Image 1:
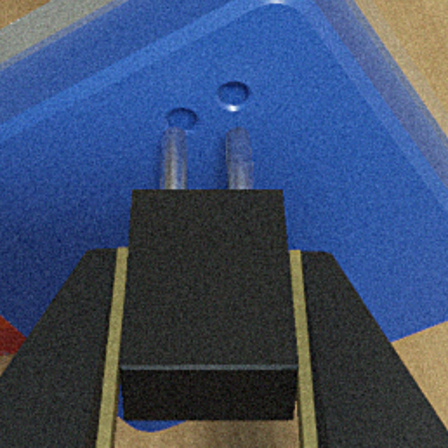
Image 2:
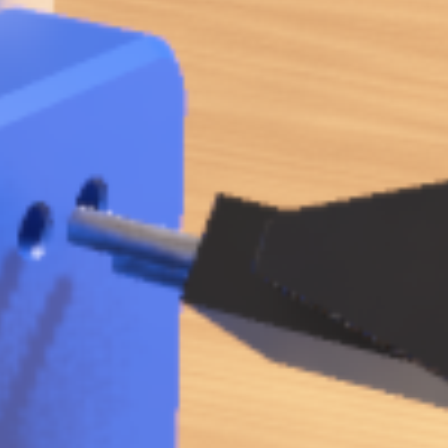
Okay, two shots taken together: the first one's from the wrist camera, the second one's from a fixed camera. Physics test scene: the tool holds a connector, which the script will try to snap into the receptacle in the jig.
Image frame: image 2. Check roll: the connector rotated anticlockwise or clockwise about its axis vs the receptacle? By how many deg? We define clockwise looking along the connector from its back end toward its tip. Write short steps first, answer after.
Across its tip, its midline runs from [93, 257] to [106, 223]
Matched to the receptacle, that would run from [99, 258] to [100, 222]
So it's rolled about 33° clockwise
Answer: clockwise, 33 degrees

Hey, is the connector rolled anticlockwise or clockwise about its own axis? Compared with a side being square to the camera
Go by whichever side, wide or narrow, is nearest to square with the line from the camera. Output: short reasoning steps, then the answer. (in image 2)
Across its tip, its midline runs from [93, 257] to [106, 223]
Square to the camera, that would run from [95, 258] to [104, 222]
So it's rolled about 10° clockwise
Answer: clockwise

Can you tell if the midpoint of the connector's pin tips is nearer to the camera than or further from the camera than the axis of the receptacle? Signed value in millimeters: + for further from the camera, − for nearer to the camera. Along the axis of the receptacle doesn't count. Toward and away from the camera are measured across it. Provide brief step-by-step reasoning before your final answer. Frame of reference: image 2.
Image 2: tip at [99, 240], receptacle at [63, 218]
Image 1: tip at [206, 136], receptacle at [207, 109]
Let g be the gap along the axis, d the offset away from image 2's camera, and s the offset downward in image 2
s ≈ 1.1 mm
In image 2 it looks 3.2 mm out along the axis: 0.85 g + 0.53 d = 3.2
In image 1 it looks -0.1 mm across the axis (right is positive): 0.98 d + 0.19 s = -0.1
Solving: g = 4.0 mm, d = -0.3 mm
Answer: -0.3
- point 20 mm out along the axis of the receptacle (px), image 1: [206, 223]
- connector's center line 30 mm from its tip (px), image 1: [208, 334]
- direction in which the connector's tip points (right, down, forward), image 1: [-0.01, -0.60, 0.80]
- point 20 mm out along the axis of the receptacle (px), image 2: [275, 267]
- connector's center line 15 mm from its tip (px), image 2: [258, 282]
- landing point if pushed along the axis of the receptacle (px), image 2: [58, 230]
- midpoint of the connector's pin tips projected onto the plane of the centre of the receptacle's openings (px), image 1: [206, 116]

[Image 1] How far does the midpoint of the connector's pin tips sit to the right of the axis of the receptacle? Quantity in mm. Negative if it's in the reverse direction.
-0.1

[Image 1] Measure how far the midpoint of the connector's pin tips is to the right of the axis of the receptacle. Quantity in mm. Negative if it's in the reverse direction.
-0.1

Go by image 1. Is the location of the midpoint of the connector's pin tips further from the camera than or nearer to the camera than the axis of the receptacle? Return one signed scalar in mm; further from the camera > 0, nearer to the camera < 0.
1.1
